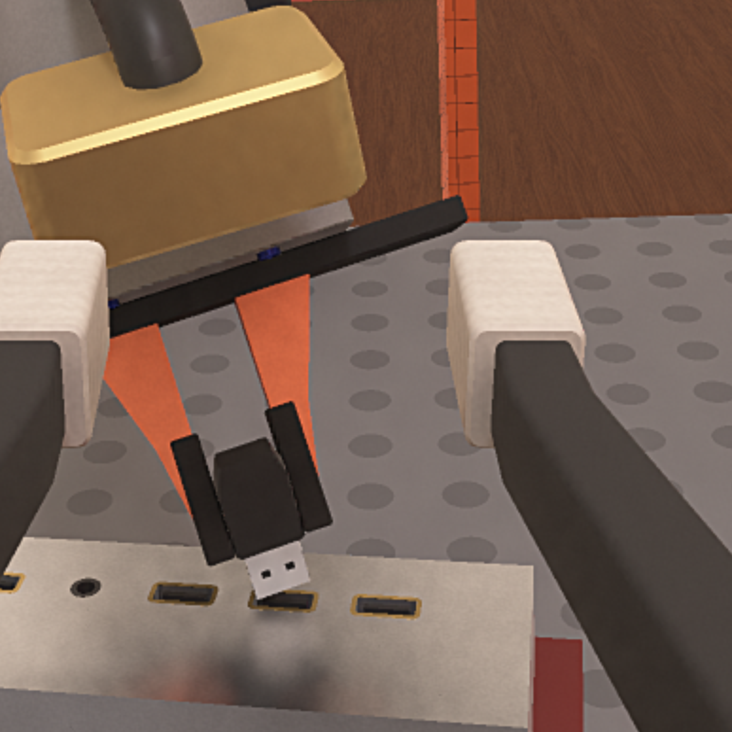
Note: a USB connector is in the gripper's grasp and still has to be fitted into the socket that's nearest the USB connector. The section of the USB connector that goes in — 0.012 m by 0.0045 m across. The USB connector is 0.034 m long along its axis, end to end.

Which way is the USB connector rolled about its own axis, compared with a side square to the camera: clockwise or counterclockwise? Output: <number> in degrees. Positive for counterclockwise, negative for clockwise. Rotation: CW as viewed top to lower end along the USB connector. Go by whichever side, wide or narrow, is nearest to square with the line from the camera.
2.0
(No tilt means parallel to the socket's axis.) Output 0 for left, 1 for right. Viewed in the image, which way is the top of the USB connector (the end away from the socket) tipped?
0
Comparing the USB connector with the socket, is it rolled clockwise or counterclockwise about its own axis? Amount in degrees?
counterclockwise, 22.6°
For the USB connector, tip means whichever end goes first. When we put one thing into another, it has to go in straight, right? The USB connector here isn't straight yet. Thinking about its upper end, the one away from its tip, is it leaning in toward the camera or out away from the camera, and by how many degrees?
In toward the camera, 3.3 degrees.
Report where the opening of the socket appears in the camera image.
[283, 600]
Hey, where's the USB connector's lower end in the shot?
[282, 584]
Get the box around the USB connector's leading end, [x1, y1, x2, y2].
[252, 568, 311, 600]
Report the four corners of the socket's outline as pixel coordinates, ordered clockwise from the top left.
[256, 590], [314, 594], [310, 609], [251, 605]
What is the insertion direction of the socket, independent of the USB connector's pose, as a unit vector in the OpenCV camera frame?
[0.06, 0.94, 0.33]
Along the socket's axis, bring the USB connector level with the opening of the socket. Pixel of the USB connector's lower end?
[283, 599]
